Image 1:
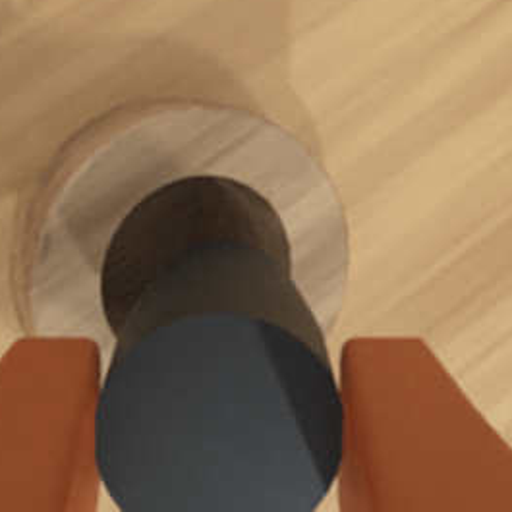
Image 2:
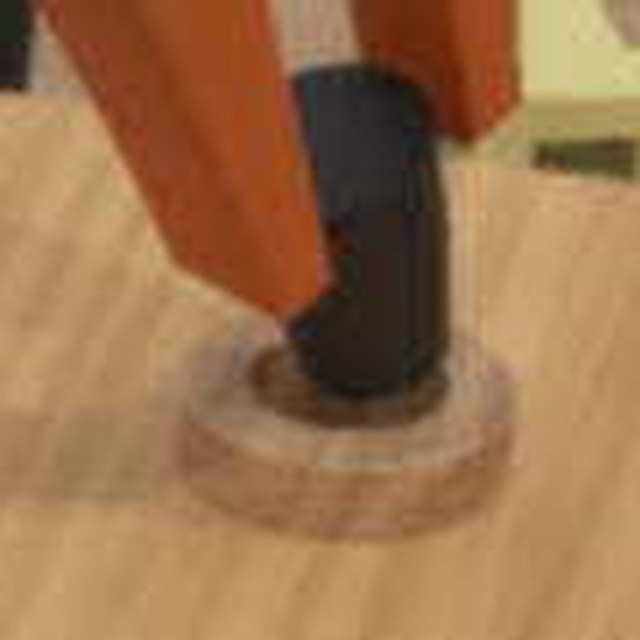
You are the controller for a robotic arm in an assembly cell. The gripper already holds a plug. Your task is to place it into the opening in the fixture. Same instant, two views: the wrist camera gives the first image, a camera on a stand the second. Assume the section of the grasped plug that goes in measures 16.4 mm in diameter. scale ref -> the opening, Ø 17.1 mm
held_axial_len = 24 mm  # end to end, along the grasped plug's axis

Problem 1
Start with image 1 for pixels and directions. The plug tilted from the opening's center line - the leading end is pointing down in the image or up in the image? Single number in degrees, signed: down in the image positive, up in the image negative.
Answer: -2

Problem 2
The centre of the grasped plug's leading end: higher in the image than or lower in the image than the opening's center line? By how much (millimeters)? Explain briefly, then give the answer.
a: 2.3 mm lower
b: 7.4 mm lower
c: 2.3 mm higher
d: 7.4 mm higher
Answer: Leading end at (221, 315), opening at (198, 274)
Gap along the axis ≈ 4.3 mm
Pushed straight in, it lands at (203, 301)
Its miss has a component of 26.7 px down in the image
Scale that way ≈ 11.58 px/mm
Offset = 26.7 / 11.58 = 2.3 mm
Final answer: a

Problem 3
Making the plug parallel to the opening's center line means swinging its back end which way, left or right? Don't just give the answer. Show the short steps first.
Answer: Leading end at (221, 315)
20 mm back along its center line: (220, 413)
If it were straight, that would be at (320, 396)
The difference has a component of 94.6 px left
At about 13.19 px/mm, that's 94.6 / 13.19 = 7.2 mm
Its back end leans asin(7.2 / 20) = 21° that way, so its leading end points right
Final answer: right
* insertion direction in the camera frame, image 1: [-0.42, -0.09, 0.90]
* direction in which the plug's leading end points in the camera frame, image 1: [-0.06, -0.13, 0.99]
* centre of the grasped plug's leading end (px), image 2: (375, 343)
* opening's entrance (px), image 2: (348, 381)
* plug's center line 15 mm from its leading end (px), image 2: (347, 214)
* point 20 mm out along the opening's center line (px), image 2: (364, 165)
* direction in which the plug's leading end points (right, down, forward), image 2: [0.23, 0.55, 0.80]
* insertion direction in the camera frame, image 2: [-0.01, 0.77, 0.64]
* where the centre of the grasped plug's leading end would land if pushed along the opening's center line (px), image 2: (372, 389)
